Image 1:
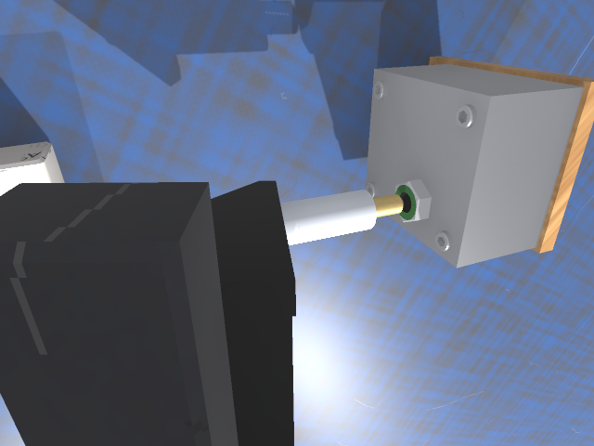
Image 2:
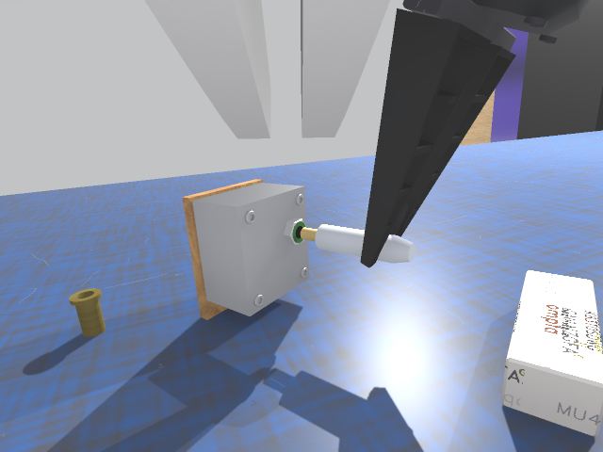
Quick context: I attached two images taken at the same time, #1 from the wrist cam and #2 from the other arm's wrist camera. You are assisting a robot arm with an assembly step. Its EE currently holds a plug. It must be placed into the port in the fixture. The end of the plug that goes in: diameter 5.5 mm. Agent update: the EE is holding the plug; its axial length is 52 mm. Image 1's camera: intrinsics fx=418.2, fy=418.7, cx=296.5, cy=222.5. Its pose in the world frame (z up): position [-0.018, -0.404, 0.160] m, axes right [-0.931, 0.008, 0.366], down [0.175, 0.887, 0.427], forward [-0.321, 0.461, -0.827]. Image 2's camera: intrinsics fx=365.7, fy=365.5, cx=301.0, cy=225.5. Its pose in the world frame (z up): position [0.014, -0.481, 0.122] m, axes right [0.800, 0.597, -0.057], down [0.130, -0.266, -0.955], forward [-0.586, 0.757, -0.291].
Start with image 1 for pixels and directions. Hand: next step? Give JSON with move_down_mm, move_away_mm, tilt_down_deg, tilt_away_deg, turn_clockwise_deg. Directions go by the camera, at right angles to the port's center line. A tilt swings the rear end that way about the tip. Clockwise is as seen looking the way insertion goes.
{"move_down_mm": 0.0, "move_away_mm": -0.1, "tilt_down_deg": 0, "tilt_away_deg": 0, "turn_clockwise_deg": 0}
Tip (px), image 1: (399, 203)
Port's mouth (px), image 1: (405, 202)
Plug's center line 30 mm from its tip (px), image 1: (302, 221)
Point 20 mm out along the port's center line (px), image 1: (342, 214)
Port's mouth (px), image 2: (299, 232)
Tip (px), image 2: (302, 233)
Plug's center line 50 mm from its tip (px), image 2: (406, 251)
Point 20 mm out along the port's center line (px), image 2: (336, 238)
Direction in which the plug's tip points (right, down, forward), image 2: [-0.80, -0.13, 0.59]
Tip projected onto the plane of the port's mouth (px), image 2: (299, 232)
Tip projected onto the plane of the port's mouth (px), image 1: (405, 202)
